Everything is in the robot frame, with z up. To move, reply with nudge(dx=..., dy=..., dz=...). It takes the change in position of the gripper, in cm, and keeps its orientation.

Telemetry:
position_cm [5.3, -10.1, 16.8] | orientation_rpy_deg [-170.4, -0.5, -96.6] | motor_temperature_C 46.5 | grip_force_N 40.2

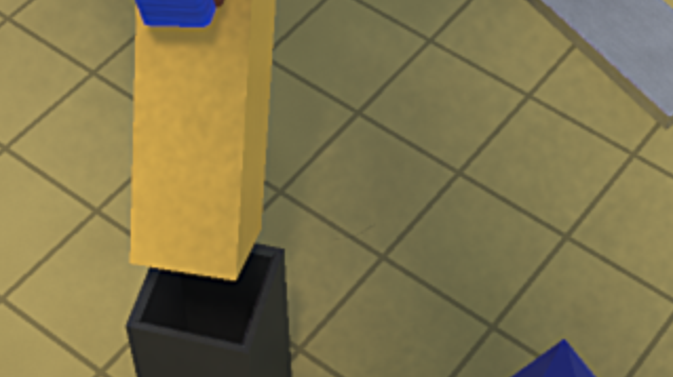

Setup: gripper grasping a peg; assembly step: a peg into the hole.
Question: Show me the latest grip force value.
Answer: 40.2 N
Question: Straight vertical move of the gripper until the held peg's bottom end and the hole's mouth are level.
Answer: nudge(dx=0.0, dy=0.0, dz=-1.7)
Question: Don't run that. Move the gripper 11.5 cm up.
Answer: nudge(dx=0.0, dy=0.0, dz=11.5)
